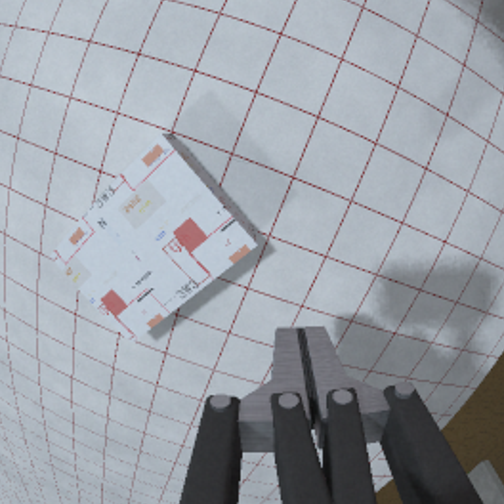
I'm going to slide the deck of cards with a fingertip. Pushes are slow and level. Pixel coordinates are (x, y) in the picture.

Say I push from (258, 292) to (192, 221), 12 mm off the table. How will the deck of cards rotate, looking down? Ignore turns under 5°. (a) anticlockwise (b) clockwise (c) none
a
